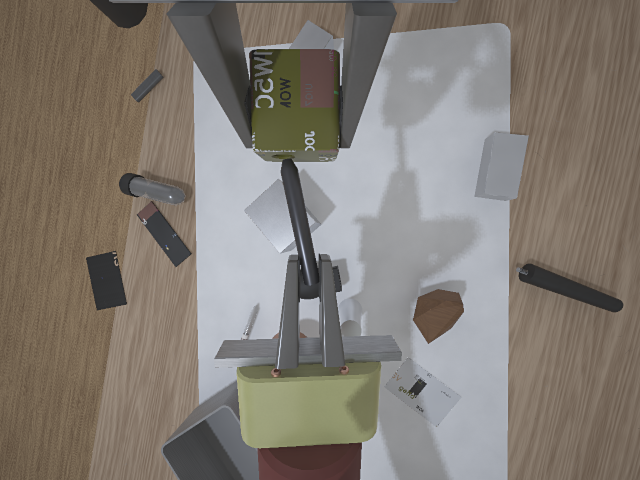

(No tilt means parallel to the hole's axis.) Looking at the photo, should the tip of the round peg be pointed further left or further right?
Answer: It should be pointed further right.

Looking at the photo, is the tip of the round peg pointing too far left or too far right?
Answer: It's pointing too far left.

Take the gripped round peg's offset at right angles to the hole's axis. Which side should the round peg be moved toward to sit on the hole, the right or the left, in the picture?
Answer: left

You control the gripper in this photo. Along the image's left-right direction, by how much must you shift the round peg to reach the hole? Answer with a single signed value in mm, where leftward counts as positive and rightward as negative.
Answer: +1 mm

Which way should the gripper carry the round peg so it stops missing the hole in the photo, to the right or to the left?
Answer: It should carry it to the left.
